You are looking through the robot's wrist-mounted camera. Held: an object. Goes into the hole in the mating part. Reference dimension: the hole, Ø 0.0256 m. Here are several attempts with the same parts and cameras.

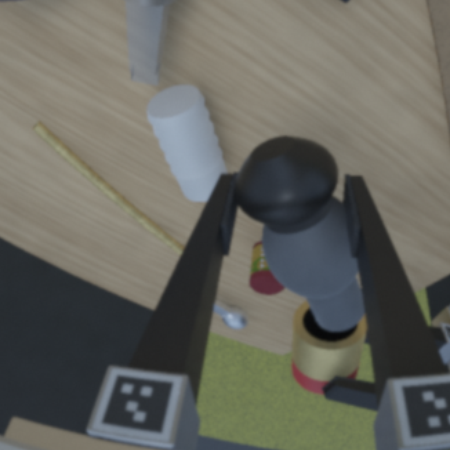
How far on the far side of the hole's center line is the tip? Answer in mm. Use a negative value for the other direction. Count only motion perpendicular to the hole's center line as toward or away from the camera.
-4
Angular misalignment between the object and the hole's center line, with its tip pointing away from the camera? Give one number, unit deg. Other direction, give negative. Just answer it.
4
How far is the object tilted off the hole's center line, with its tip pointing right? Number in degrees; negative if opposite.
20
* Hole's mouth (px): [330, 320]
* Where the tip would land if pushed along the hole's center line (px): [339, 327]

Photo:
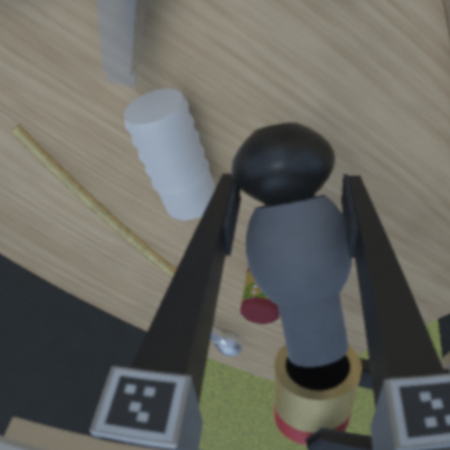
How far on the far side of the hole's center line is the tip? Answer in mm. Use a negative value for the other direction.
-3
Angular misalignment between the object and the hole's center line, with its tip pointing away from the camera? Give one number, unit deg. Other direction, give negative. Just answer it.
-26
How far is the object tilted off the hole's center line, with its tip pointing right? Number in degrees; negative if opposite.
15
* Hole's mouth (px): [318, 365]
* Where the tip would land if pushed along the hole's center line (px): [317, 371]

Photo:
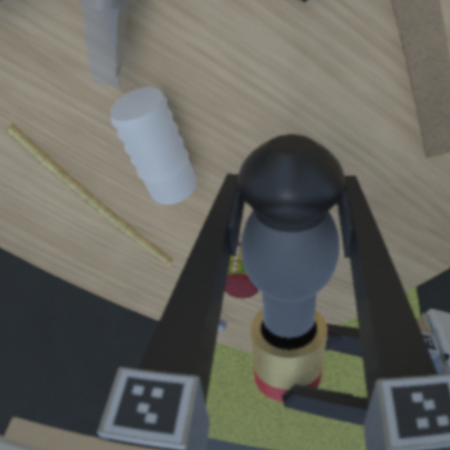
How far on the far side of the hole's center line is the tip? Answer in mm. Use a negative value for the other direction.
0
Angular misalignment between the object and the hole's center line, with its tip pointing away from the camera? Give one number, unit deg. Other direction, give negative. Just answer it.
0
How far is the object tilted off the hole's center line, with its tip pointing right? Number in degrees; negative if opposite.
0
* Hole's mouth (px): [288, 328]
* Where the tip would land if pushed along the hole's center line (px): [288, 328]

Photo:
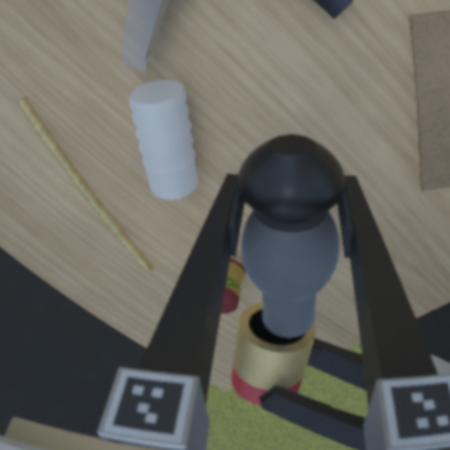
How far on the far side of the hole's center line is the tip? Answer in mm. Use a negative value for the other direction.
1
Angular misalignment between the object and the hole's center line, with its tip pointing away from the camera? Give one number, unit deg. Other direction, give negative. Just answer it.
9
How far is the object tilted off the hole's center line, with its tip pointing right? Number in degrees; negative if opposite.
7
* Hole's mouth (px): [277, 325]
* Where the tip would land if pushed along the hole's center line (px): [287, 326]

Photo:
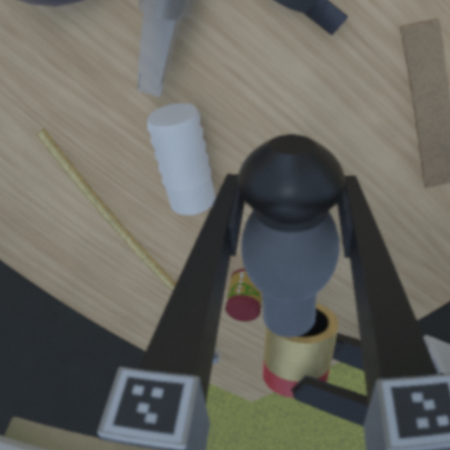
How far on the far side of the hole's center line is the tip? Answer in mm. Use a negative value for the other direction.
-14
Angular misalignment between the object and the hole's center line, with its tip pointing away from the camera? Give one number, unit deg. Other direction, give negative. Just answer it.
11
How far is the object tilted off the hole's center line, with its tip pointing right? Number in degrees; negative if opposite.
3
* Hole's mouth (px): [302, 320]
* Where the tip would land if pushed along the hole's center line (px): [286, 337]

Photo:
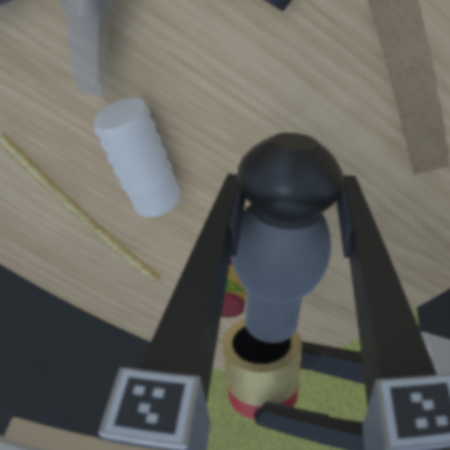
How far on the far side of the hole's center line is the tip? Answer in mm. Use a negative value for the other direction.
4
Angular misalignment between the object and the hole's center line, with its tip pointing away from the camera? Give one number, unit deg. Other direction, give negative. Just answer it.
0
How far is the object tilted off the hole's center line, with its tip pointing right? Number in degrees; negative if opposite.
-6
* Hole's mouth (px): [261, 342]
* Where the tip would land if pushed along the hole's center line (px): [271, 335]

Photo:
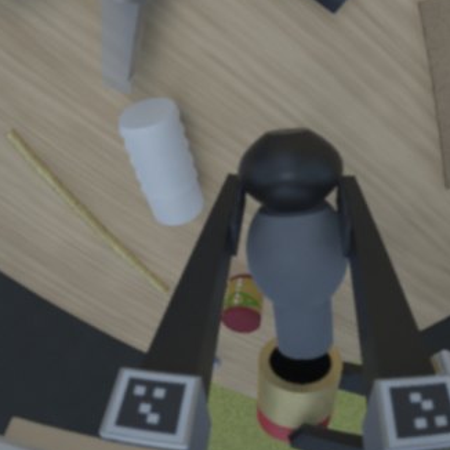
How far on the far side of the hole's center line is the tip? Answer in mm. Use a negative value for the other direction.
2
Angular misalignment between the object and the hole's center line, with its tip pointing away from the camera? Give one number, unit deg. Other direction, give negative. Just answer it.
-11
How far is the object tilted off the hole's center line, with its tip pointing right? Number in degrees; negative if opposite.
10
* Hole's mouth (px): [300, 361]
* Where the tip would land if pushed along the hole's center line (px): [303, 357]

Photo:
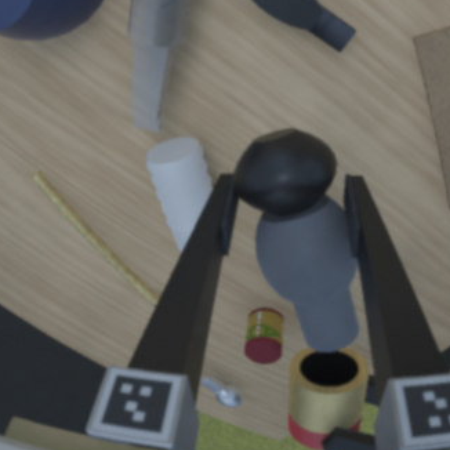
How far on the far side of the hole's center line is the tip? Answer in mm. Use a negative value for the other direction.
-2
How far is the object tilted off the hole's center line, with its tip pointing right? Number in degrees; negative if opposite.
16
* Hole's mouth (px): [329, 367]
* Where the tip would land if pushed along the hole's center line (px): [329, 370]
